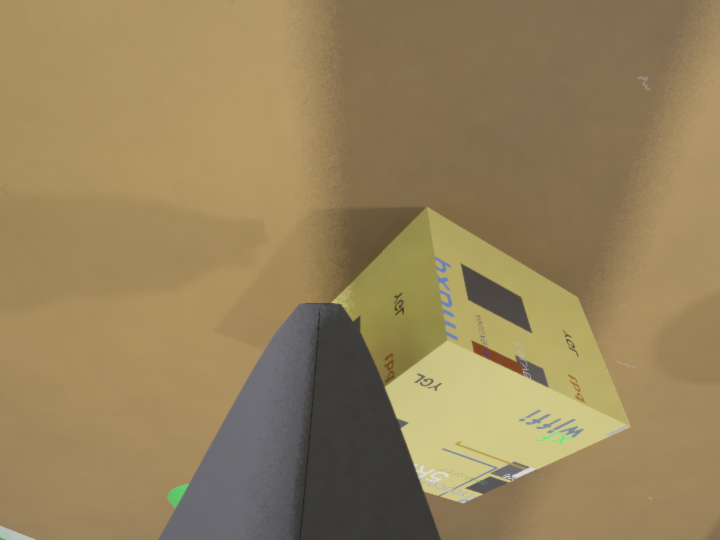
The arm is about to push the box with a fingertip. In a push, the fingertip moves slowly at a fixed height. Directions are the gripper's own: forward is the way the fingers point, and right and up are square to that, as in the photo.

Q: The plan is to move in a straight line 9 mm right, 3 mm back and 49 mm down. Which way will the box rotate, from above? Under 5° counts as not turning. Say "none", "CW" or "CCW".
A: CCW
